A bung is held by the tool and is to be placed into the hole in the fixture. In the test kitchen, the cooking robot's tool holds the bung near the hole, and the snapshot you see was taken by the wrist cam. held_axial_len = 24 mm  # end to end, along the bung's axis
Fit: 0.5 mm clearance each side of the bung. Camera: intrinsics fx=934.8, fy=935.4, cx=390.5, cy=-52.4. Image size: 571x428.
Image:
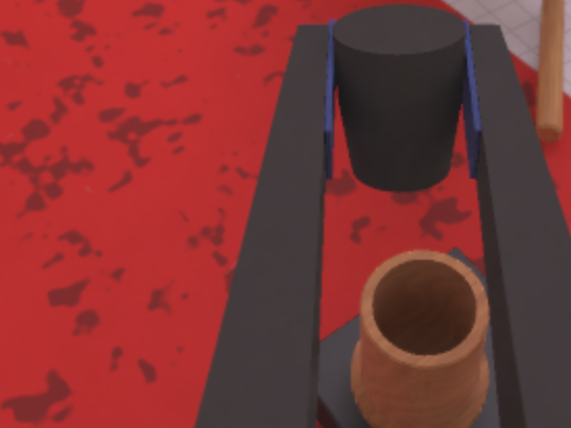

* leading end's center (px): (401, 165)
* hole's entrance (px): (424, 305)
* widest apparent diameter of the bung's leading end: 99 px
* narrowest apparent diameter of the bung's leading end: 51 px
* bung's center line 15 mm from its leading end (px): (399, 79)
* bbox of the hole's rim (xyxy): [372, 259, 476, 355]
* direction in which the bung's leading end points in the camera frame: [0.02, 0.96, 0.29]
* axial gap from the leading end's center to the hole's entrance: 46.0 mm
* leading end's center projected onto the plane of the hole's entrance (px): (395, 321)
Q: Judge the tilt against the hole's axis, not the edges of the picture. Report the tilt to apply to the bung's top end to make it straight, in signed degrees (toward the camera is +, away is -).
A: +21°
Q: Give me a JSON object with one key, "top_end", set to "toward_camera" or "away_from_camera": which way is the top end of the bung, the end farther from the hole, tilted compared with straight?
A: {"top_end": "away_from_camera"}
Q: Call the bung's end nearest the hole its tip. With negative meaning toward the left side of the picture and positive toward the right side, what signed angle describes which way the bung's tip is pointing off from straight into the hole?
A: +3°
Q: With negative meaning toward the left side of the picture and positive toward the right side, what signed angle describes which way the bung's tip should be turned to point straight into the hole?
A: -3°
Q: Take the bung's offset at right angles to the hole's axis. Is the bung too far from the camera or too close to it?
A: Too close to the camera, by 3.8 mm.
